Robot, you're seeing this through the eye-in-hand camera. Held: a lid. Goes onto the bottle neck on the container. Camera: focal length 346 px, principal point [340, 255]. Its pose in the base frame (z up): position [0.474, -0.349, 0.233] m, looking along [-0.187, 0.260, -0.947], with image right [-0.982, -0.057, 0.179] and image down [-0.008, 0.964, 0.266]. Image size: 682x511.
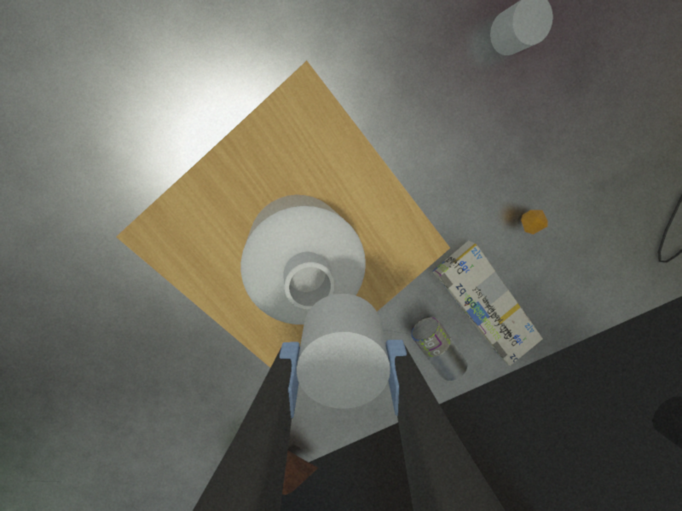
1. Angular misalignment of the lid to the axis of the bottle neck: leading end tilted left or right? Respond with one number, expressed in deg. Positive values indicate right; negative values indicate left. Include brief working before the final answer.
Leading end at [342, 327]
20 mm back along its center line: [343, 362]
If it were straight, that would be at [353, 356]
The difference has a component of 11.8 px left
At about 3.16 px/mm, that's 11.8 / 3.16 = 3.7 mm
Its tail end leans asin(3.7 / 20) = 11° that way, so its leading end points right
So: 11

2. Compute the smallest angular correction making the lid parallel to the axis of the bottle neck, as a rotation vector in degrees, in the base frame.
[5, -9, 0]

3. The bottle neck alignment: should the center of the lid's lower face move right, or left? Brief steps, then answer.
Leading end at [342, 327], bottle neck at [310, 286]
Gap along the axis ≈ 37.0 mm
Pushed straight on, it lands at [328, 291]
Its miss has a component of 15.7 px right
Scale that way ≈ 2.14 px/mm
Offset = 15.7 / 2.14 = 7.3 mm
So: left

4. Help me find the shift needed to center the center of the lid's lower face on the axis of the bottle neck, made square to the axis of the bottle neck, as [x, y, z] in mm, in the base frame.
[8.6, -2.3, 0.0]

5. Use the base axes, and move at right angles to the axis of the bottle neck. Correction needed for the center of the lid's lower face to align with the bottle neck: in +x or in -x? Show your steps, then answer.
Move right ≈ -7.3 mm, along [-0.94, -0.33, 0.00]
Move away from the camera ≈ -5.0 mm, along [-0.33, 0.94, 0.00]
x: -7.3 × -0.94 + -5.0 × -0.33 = 8.5 mm
So: +x

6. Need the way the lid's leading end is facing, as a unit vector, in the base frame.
[-0.16, -0.09, -0.98]

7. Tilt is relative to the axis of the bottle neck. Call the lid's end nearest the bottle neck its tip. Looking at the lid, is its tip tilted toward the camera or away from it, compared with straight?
toward

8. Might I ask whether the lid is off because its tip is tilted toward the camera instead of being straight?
Yes

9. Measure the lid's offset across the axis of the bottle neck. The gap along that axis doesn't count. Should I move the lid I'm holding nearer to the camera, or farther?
I should move it nearer.

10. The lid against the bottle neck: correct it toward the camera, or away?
toward the camera
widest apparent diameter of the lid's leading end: 76 px
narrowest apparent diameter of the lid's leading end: 66 px
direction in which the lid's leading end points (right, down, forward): [-0.01, -0.35, 0.94]
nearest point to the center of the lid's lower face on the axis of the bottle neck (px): [319, 322]
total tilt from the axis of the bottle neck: 11 deg
